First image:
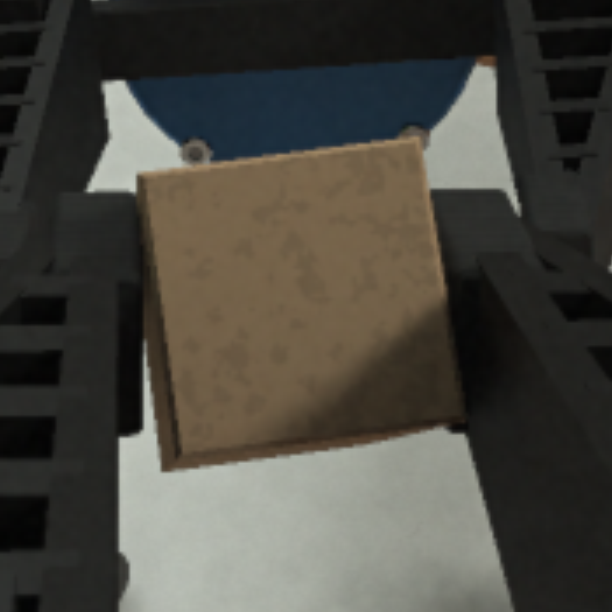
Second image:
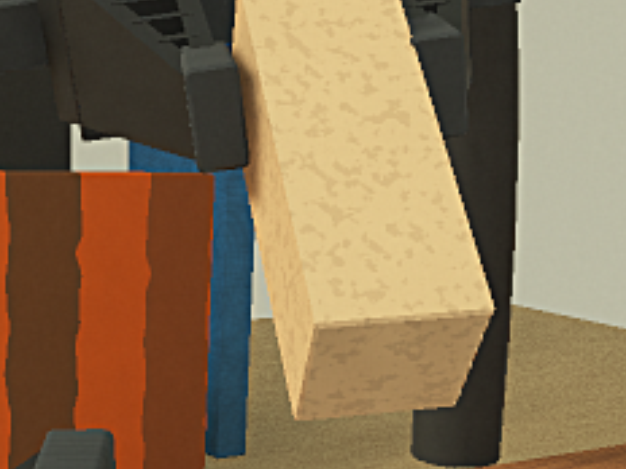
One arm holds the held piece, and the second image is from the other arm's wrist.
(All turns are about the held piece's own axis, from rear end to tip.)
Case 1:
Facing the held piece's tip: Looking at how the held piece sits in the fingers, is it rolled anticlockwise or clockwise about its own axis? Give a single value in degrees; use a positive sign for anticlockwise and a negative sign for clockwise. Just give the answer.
-7.1
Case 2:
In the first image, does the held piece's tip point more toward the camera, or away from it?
Away
